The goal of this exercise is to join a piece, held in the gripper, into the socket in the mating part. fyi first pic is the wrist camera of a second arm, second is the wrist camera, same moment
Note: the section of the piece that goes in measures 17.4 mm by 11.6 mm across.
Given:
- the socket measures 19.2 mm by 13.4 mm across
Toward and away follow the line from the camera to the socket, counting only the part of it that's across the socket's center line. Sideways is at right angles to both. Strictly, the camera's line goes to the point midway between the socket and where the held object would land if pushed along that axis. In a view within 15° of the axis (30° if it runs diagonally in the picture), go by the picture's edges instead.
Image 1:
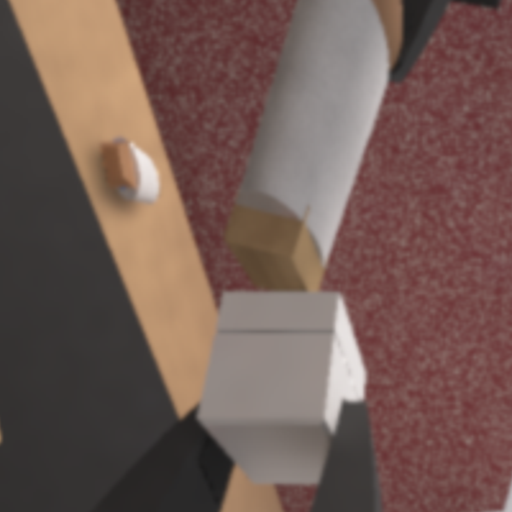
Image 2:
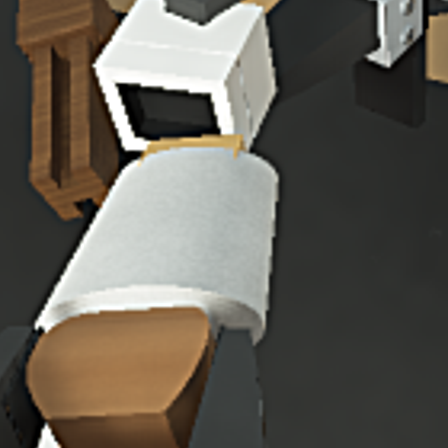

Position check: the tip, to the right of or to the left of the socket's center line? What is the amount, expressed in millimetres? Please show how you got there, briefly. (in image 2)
Tip at (203, 164), socket at (171, 117)
Gap along the axis ≈ 7.3 mm
Pushed straight in, it lands at (216, 138)
Its miss has a component of 50.2 px right
Scale that way ≈ 5.59 px/mm
Offset = 50.2 / 5.59 = 9.0 mm
Answer: right, 9.0 mm
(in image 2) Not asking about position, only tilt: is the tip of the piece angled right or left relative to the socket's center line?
left
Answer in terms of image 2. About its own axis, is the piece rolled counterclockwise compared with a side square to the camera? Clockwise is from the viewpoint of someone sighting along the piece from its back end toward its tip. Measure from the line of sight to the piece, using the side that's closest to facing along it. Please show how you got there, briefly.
Across its tip, its midline runs from (160, 167) to (247, 161)
Square to the camera, that would run from (159, 148) to (245, 180)
So it's rolled about 29° counterclockwise
Answer: yes
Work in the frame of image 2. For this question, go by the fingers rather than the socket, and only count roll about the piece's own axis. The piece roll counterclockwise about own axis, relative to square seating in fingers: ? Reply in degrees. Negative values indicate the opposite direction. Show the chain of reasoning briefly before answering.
Across its tip, its midline runs from (160, 167) to (247, 161)
Square in the fingers, that would run from (159, 164) to (247, 164)
So it's rolled about 5° counterclockwise
Answer: +5
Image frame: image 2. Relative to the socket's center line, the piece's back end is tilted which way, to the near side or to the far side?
near side
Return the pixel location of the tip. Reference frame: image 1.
(272, 273)
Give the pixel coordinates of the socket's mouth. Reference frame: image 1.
(301, 336)
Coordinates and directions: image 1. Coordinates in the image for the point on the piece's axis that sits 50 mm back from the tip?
(349, 34)
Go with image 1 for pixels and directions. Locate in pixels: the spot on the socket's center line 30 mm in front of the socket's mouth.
(318, 211)
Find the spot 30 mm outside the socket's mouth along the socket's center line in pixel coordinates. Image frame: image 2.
(107, 231)
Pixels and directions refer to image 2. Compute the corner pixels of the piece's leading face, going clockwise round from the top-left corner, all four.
(151, 140), (241, 133), (252, 187), (167, 193)
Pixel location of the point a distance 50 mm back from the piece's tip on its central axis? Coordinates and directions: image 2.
(146, 339)
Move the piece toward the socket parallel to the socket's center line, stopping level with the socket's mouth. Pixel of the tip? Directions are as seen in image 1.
(266, 307)
